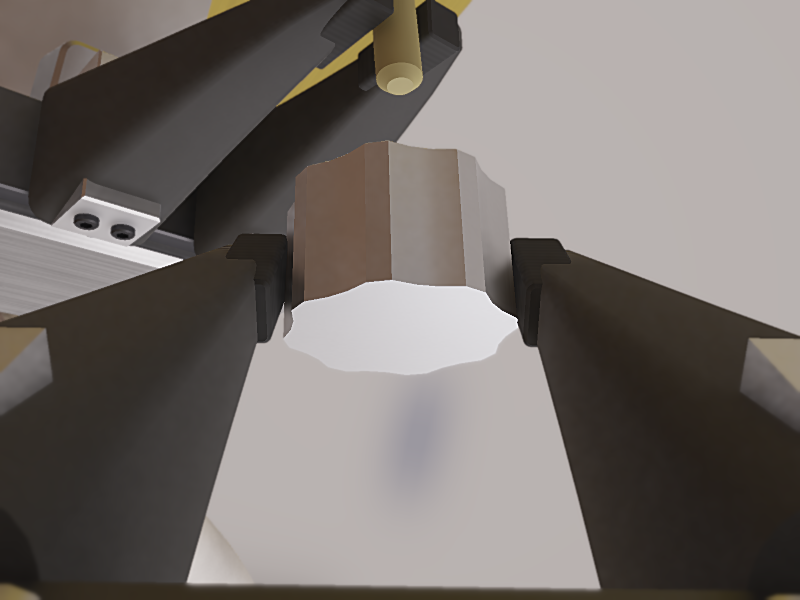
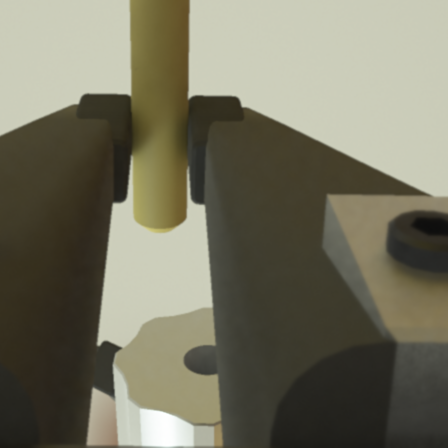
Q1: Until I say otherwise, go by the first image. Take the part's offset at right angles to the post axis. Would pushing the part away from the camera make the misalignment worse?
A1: No
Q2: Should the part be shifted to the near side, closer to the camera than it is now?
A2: No
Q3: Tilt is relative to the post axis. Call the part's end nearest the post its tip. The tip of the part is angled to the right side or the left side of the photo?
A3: It is angled to the right side.
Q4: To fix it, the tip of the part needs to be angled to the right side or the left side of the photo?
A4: It needs to be angled to the left side.
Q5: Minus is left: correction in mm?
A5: 2.2 mm
